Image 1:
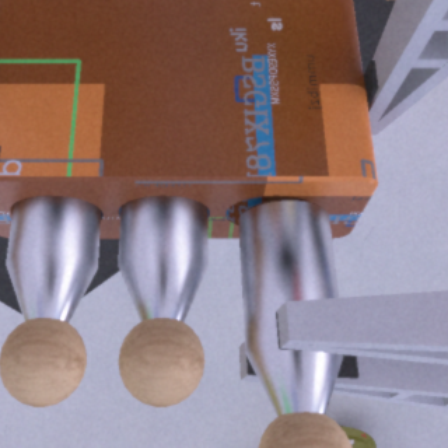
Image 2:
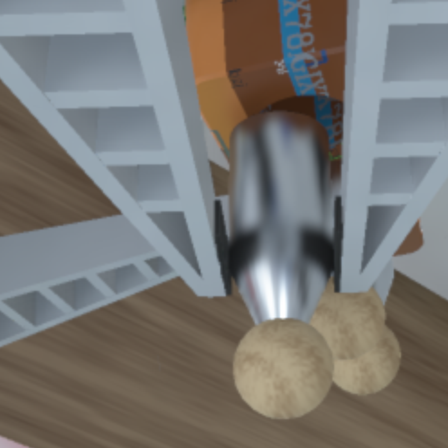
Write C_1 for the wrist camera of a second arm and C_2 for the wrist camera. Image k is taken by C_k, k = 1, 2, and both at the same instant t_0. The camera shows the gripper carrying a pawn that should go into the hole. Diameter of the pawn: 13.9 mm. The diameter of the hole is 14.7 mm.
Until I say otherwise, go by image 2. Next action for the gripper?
Tilt the pawn's rear end 3 degrees right, pivoting on its leading end. Shift the pawn 4 mm right and 1 mm farther from the camera. Then push it straight in.
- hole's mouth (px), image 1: (271,213)
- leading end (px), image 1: (283,217)
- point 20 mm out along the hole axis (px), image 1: (278,342)
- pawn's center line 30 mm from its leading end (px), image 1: (302,427)
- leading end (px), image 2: (279,137)
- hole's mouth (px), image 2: (304,126)
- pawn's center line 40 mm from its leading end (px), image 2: (284,414)
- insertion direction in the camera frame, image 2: [-0.08, -0.89, 0.45]
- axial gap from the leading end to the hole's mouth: 2 mm
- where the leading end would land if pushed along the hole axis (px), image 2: (278,125)
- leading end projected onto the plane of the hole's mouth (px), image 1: (282,205)
